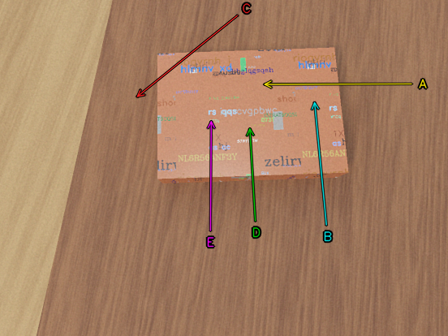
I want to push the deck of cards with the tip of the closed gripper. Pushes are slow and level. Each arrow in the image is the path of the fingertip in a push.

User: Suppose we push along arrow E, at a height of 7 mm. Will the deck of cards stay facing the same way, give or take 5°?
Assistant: No
